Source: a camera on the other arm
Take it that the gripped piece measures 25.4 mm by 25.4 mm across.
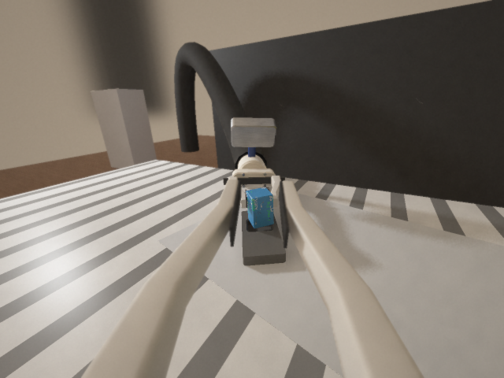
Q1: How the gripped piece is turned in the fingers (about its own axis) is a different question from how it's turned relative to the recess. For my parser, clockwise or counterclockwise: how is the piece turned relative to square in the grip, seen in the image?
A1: counterclockwise
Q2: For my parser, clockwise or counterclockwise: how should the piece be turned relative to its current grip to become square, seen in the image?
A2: clockwise
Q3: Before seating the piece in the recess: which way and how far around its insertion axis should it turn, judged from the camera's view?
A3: clockwise 14°
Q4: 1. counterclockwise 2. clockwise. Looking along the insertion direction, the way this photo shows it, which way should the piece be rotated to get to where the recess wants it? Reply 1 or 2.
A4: 2
